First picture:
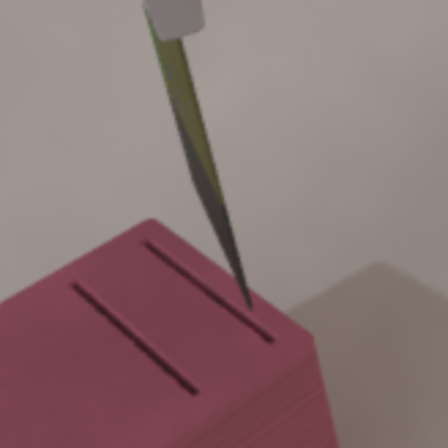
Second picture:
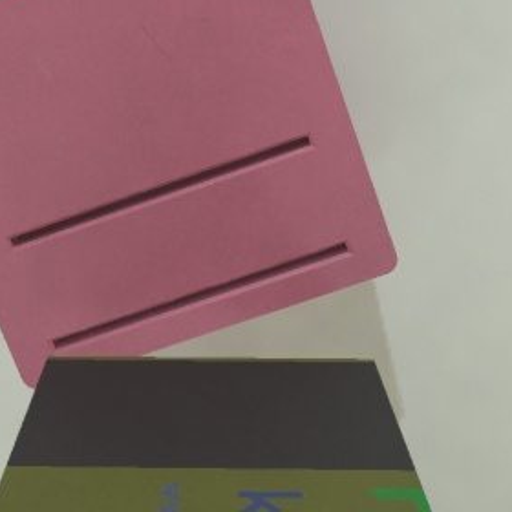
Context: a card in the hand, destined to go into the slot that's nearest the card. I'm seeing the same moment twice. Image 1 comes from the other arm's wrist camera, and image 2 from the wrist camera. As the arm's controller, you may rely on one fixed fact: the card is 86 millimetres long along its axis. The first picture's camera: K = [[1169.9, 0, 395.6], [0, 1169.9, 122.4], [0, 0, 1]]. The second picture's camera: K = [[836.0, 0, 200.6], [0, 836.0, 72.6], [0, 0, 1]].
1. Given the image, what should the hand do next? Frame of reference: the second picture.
Turn the card 20° counterclockwise, as seen from its tail end. Shift the card 2.2 mm left and 6.5 mm toward the camera. Then guide it straight in.
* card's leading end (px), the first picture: (221, 242)
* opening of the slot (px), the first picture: (204, 286)
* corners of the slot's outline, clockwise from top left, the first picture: (143, 243), (149, 239), (275, 336), (268, 340)
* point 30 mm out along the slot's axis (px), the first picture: (174, 183)
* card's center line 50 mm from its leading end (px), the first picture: (170, 57)
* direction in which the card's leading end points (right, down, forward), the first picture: [0.13, 0.83, 0.54]
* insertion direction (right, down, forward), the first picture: [0.14, 0.83, 0.54]
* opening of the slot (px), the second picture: (198, 298)
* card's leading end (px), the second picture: (210, 359)
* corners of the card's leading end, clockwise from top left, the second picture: (56, 355), (365, 358), (365, 363), (56, 360)
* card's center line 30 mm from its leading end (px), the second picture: (210, 476)
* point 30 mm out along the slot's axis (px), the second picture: (195, 391)
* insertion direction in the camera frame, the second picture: [0.01, -0.17, 0.99]
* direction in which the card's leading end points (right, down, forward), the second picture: [0.01, -0.17, 0.99]
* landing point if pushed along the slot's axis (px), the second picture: (210, 333)
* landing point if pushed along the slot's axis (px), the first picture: (229, 272)
